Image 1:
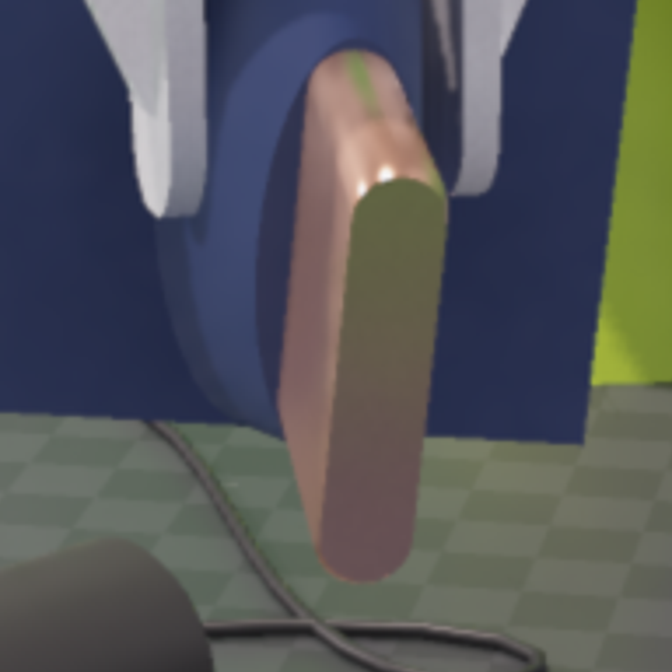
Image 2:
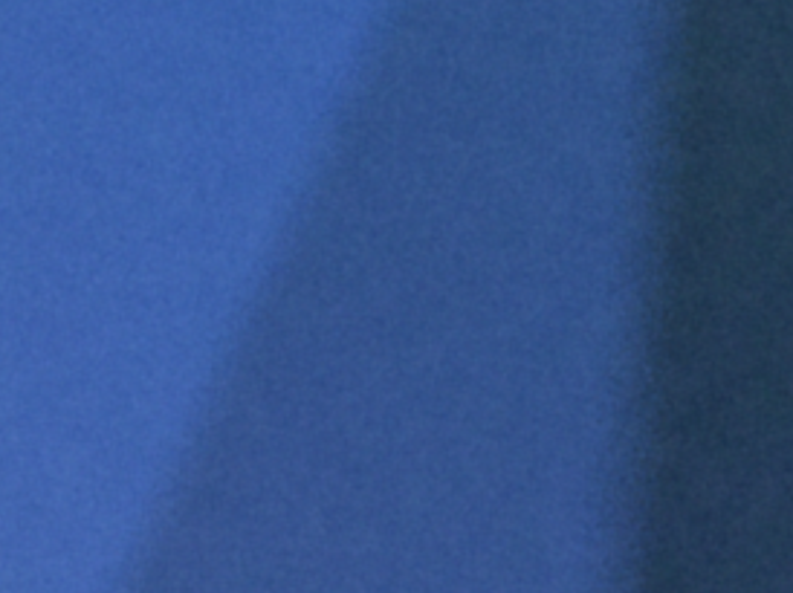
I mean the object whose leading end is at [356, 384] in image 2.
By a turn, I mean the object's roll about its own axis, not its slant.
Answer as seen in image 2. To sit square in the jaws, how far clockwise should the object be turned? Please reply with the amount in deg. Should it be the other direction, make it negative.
5
